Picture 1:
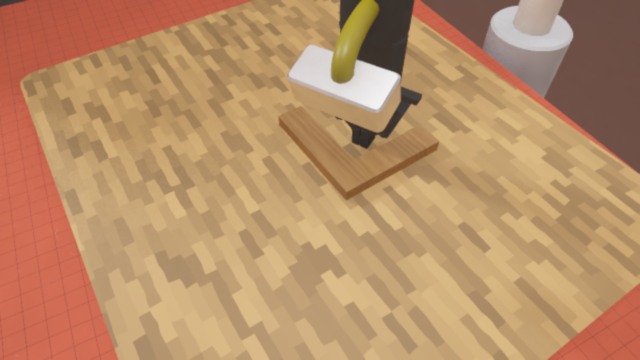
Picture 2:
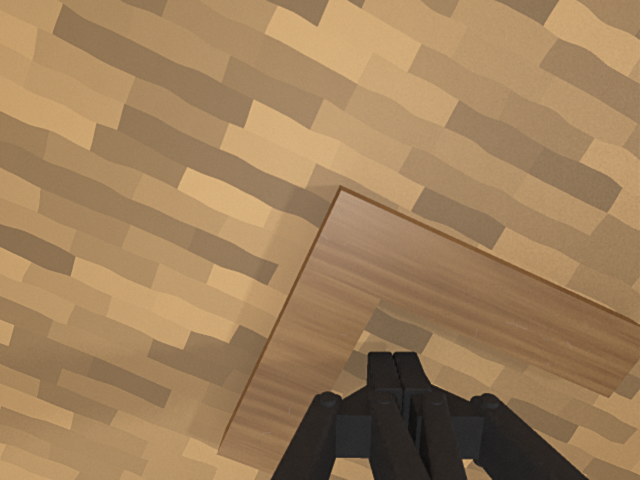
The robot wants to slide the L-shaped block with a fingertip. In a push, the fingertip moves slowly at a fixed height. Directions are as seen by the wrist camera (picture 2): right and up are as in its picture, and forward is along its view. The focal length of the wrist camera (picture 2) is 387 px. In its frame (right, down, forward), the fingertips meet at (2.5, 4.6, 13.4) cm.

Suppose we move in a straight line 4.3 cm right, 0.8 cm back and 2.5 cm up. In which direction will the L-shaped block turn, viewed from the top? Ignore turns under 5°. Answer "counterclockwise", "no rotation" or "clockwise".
counterclockwise

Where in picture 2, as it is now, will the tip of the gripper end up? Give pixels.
(528, 303)

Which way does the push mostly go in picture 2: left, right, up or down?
right

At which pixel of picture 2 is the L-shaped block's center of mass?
(398, 327)
